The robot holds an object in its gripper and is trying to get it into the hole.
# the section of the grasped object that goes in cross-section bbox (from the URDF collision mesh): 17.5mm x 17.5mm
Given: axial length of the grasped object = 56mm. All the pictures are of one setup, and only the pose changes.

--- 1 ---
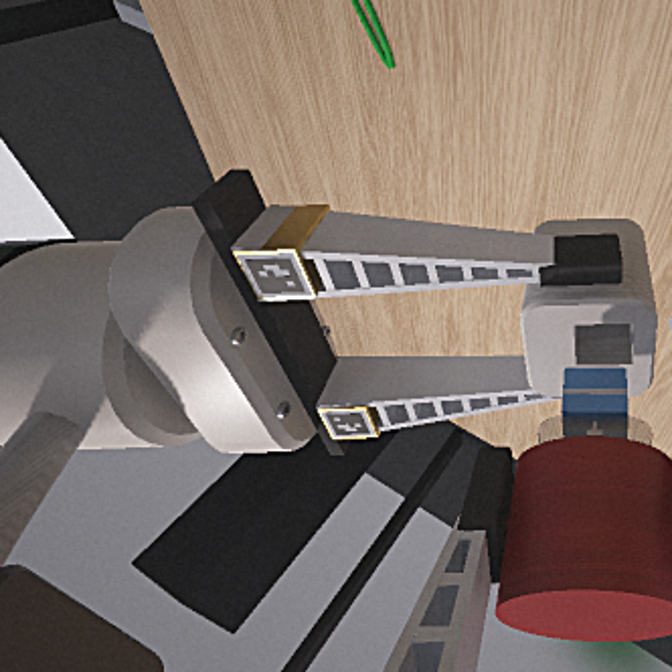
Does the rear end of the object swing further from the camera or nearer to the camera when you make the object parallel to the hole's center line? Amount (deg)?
0°

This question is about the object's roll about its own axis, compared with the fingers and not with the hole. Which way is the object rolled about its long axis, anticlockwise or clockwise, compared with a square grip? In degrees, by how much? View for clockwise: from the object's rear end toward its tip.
0°

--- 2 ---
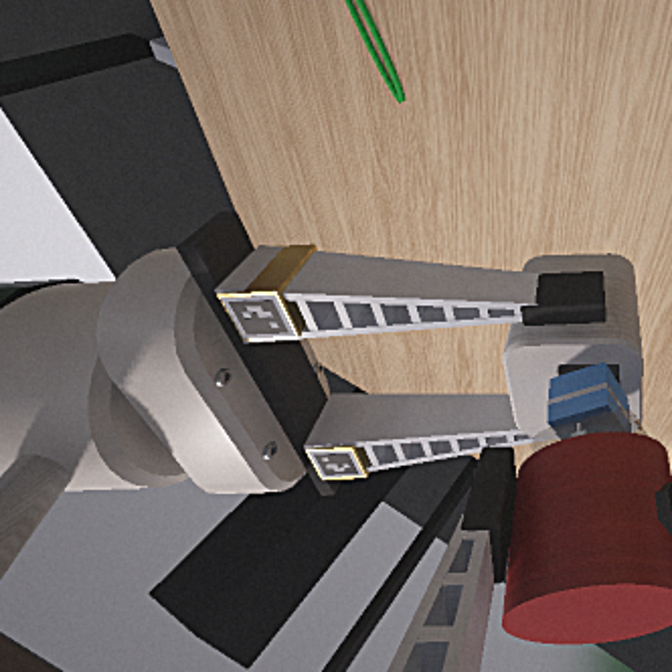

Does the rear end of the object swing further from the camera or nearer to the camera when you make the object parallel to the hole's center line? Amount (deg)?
2° nearer

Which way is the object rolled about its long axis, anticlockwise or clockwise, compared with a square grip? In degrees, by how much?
23° anticlockwise

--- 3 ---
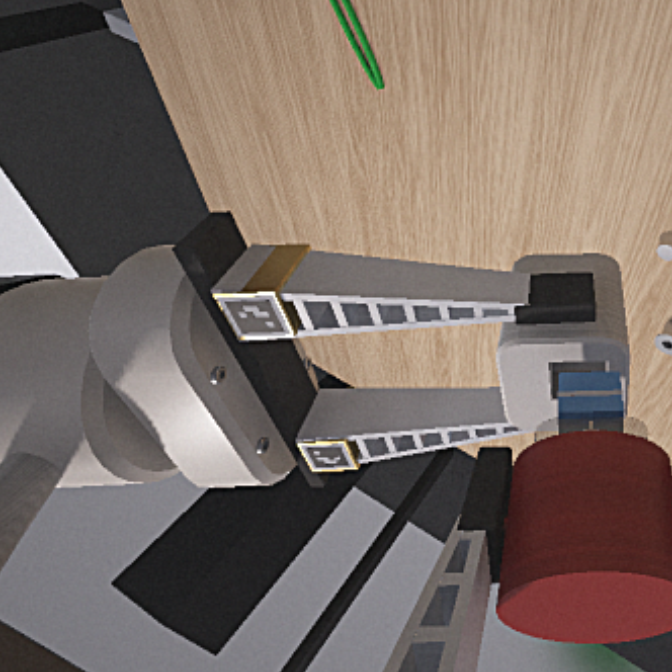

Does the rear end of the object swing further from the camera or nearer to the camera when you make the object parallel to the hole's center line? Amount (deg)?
5° further

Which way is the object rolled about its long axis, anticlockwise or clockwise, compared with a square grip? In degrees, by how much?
0°

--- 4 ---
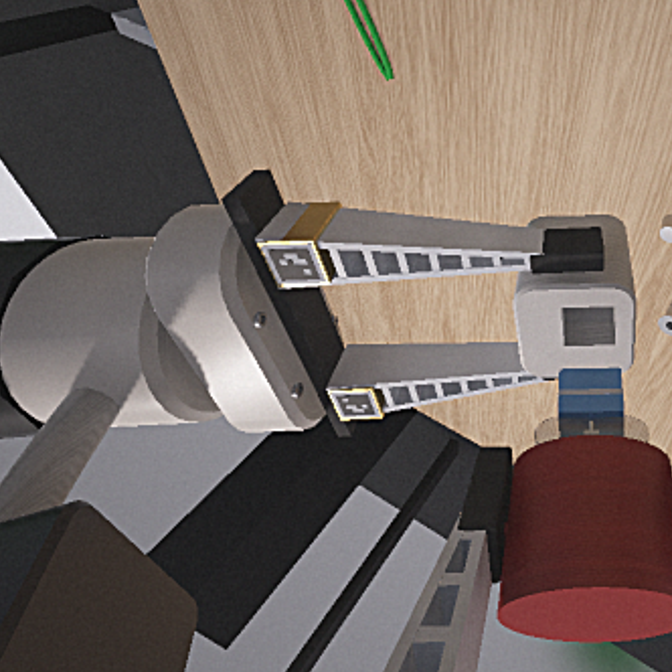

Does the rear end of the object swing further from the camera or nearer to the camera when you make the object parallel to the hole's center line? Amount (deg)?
0°

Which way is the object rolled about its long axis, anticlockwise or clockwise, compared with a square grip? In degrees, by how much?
0°
